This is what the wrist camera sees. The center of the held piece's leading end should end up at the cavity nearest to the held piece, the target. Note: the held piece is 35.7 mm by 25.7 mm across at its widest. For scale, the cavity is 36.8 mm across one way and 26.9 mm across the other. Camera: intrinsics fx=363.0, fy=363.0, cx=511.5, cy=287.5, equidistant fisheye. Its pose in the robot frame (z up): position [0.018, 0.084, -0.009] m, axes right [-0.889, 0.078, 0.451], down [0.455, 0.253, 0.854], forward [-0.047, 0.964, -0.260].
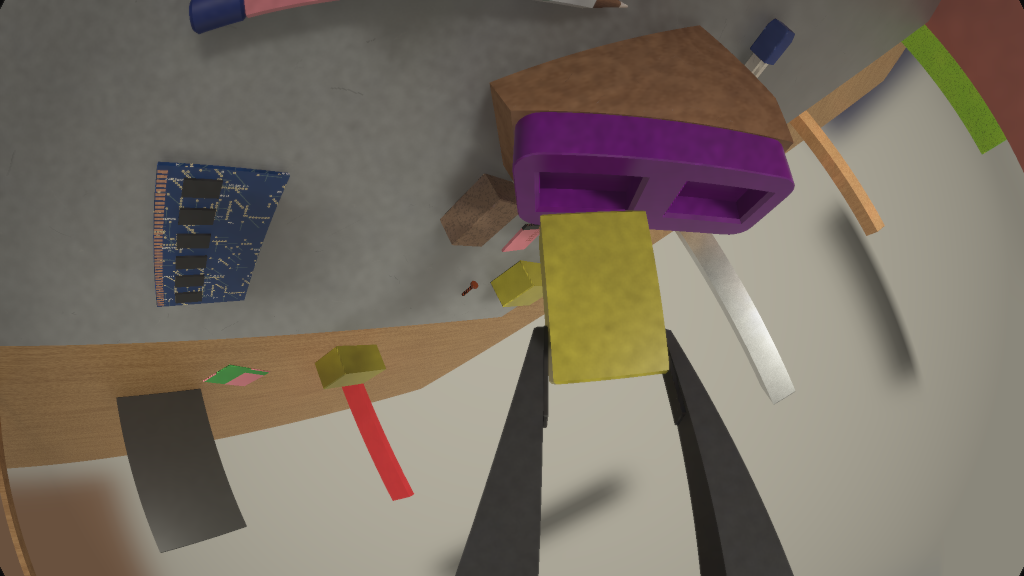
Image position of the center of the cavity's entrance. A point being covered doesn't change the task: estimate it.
(588, 195)
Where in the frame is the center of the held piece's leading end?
(588, 226)
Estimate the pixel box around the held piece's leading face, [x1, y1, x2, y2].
[540, 210, 642, 241]
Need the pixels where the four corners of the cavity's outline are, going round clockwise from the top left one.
(539, 174), (644, 179), (627, 213), (539, 210)
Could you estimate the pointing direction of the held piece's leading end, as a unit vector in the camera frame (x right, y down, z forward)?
[-0.06, -0.97, 0.25]
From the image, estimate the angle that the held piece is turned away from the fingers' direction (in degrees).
38°
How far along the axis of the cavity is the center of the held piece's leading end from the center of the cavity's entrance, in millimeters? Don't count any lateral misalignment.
13.3 mm
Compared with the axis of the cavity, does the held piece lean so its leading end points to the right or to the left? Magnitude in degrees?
left, 6°
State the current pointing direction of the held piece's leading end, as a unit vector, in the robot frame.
[-0.40, 0.00, -0.92]
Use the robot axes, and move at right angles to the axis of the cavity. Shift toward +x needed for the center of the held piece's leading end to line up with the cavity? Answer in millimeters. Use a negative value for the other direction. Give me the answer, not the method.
-0.3
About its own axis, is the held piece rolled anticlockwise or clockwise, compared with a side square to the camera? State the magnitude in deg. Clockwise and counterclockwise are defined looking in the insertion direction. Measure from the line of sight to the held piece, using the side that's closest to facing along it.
clockwise, 12°
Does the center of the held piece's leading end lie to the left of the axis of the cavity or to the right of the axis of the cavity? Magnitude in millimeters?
left, 0.3 mm
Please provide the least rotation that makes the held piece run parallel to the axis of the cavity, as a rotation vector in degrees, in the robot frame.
[0, 6, 0]
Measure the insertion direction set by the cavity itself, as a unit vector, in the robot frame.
[-0.49, 0.00, -0.87]
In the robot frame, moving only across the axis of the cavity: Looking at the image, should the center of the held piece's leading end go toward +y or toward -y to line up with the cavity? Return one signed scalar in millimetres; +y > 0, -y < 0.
+0.4
